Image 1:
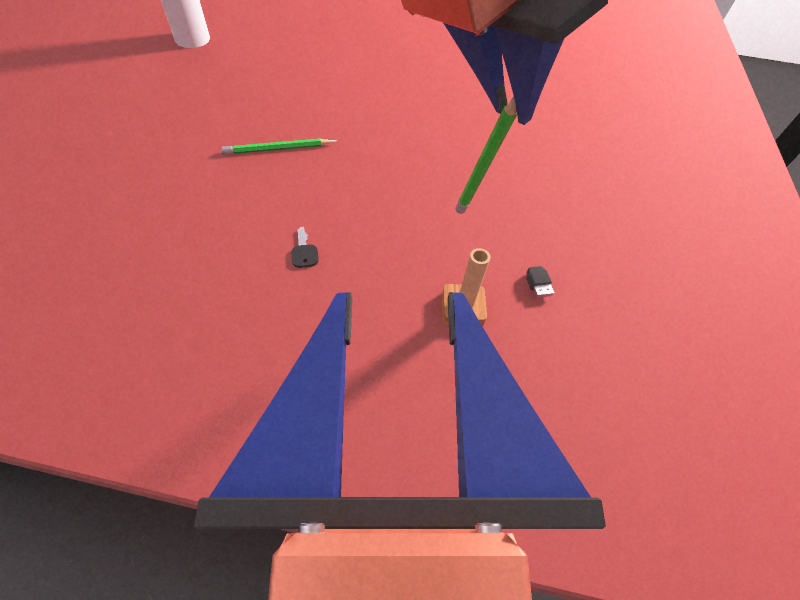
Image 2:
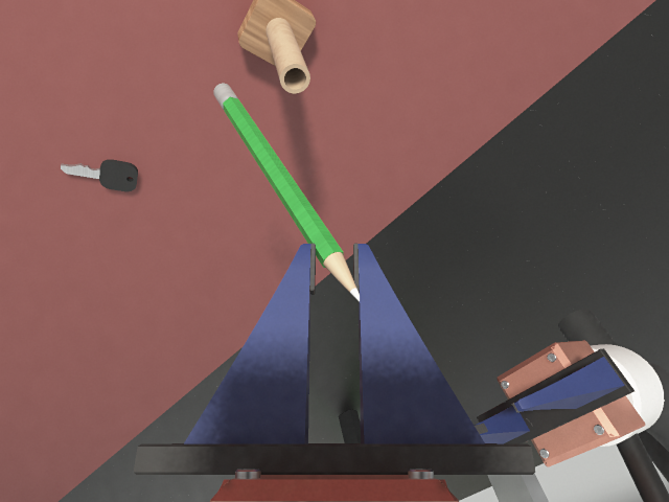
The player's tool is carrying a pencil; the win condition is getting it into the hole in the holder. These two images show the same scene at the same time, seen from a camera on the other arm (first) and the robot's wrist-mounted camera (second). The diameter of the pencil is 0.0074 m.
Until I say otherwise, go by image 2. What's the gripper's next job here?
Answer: Tilt the pencil's tail end 15.2 degrees left and 6.7 degrees closer to the camera, pivoting on its leading end. Shift the pencil 31.4 mm right and 7.4 mm farther from the camera. Then guide it straight in.
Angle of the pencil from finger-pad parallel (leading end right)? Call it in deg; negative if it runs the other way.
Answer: -28.2
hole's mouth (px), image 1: (480, 256)
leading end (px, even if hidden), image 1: (460, 209)
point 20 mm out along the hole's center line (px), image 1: (486, 235)
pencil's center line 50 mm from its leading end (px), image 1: (482, 166)
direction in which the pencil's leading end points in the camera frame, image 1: [-0.12, 0.30, 0.95]
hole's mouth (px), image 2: (295, 79)
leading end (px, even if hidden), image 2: (221, 90)
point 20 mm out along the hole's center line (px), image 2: (302, 101)
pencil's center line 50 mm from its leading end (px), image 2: (270, 164)
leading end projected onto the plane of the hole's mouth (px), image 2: (220, 76)
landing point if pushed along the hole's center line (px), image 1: (457, 223)
